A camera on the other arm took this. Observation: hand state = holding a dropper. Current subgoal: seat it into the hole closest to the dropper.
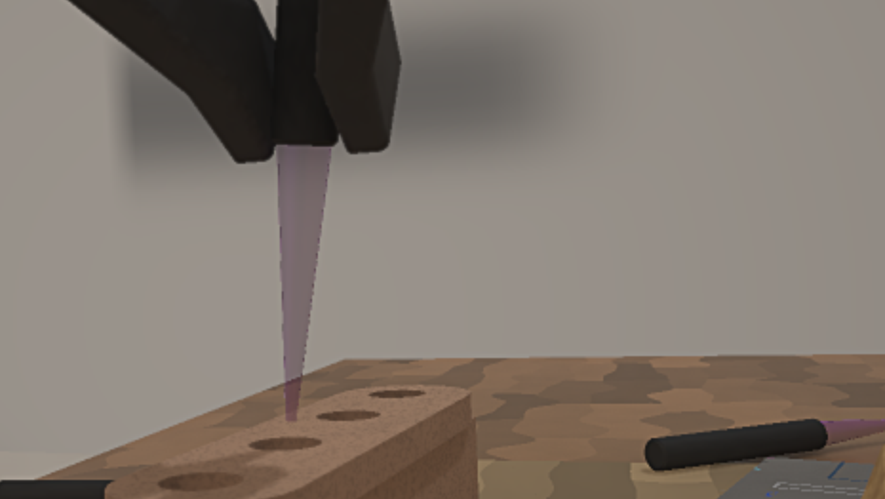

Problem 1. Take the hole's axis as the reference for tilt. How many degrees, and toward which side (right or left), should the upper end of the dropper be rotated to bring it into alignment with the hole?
5° to the left

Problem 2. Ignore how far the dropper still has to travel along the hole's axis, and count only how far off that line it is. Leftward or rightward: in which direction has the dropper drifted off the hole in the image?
Rightward

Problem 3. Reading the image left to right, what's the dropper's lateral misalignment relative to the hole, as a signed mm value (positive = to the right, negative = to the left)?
+1 mm

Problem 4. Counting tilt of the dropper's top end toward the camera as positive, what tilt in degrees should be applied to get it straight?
-6°

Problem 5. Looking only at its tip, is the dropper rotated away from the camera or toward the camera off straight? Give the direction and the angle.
Away from the camera, 6°
